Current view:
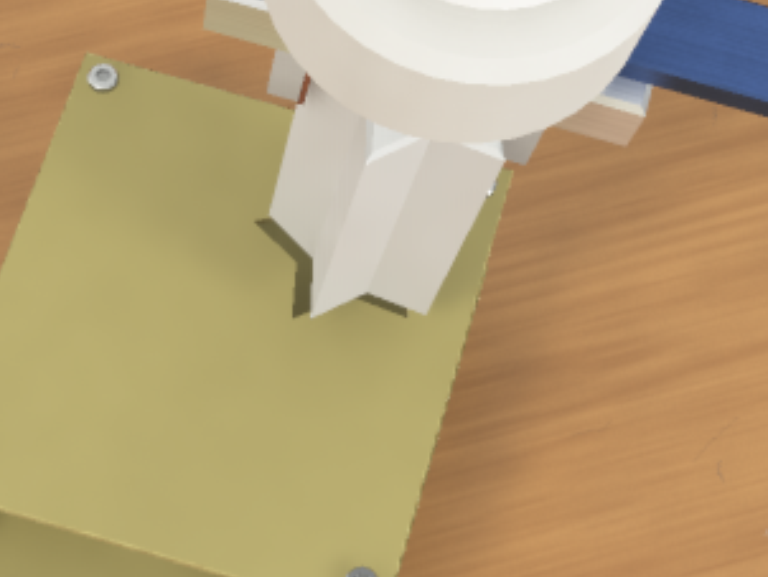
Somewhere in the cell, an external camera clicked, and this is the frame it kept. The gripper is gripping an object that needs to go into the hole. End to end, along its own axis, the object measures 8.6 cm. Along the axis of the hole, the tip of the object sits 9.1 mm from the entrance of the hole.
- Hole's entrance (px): [347, 247]
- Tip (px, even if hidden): [362, 242]
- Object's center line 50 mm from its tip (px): [397, 150]
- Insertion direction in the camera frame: [-0.05, 0.43, 0.90]
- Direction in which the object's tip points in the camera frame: [-0.09, 0.27, 0.96]
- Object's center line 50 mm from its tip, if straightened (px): [384, 106]
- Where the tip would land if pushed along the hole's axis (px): [358, 264]

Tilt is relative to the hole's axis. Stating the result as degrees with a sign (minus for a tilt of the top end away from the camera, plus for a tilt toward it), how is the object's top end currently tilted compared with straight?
+8.9°

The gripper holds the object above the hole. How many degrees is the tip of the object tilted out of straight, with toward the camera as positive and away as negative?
-8.9°

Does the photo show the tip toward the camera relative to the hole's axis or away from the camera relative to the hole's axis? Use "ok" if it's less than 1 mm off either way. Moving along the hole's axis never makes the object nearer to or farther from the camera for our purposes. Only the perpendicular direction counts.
Toward

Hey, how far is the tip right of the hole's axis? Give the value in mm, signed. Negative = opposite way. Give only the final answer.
3

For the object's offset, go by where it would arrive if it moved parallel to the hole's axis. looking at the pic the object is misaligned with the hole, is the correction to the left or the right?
to the left

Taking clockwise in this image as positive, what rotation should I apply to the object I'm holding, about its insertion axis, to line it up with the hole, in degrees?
+2.4°

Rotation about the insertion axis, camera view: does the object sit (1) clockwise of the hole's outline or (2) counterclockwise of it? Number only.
2

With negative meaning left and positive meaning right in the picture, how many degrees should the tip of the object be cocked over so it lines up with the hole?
3.9°

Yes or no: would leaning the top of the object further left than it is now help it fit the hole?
yes
